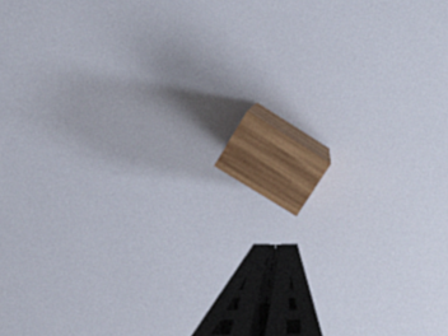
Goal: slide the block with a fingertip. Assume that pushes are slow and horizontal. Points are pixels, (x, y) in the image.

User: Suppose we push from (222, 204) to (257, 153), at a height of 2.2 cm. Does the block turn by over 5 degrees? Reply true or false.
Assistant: true
